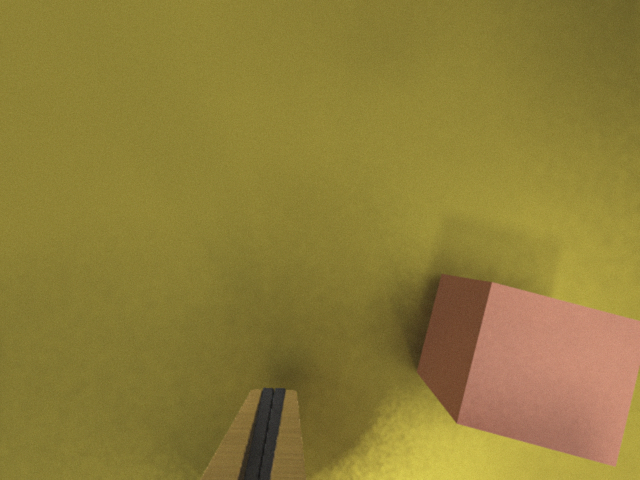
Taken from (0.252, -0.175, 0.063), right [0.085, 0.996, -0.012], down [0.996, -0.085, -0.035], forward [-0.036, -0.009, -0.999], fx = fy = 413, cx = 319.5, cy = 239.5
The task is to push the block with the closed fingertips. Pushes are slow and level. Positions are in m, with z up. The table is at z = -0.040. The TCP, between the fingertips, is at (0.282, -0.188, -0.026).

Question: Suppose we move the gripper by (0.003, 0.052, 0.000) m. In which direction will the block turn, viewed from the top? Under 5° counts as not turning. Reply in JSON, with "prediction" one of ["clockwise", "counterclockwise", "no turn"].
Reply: {"prediction": "counterclockwise"}
